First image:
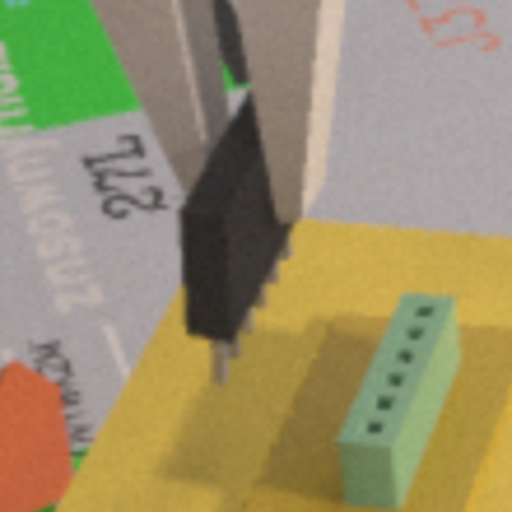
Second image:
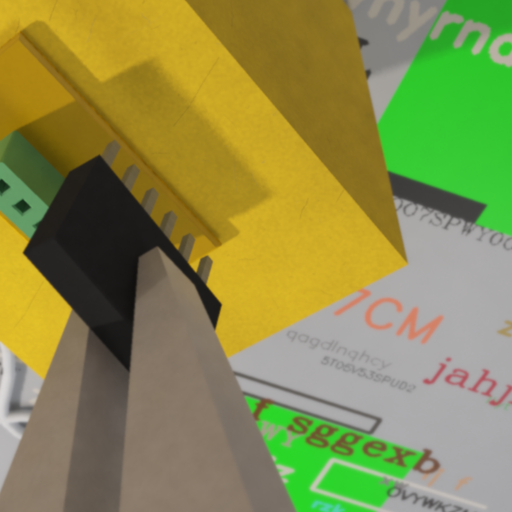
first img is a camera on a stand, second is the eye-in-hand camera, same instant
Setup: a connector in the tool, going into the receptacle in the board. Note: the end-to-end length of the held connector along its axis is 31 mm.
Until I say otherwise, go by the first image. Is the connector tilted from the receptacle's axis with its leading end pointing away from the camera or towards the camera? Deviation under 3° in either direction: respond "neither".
Away
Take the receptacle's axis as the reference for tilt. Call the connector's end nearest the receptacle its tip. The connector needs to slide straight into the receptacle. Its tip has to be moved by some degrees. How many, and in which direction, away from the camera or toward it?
7 degrees, toward the camera.
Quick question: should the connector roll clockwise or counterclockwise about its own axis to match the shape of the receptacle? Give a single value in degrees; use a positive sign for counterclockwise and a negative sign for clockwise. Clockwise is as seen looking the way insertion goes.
3
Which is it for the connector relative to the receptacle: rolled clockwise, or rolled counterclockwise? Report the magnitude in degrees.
Clockwise, 3°
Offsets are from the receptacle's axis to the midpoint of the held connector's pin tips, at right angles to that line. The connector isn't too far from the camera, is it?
Yes, it is.
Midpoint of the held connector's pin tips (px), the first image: [253, 317]
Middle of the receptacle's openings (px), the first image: [398, 366]
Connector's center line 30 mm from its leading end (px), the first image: [246, 141]
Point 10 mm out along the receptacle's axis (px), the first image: [392, 305]
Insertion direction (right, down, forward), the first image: [-0.02, 0.82, 0.58]
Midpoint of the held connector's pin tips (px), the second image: [161, 204]
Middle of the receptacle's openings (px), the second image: [53, 236]
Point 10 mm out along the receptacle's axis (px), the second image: [41, 272]
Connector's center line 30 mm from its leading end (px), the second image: [112, 326]
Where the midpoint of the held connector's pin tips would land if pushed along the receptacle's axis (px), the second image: [163, 196]
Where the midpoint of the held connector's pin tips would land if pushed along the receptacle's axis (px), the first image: [255, 331]
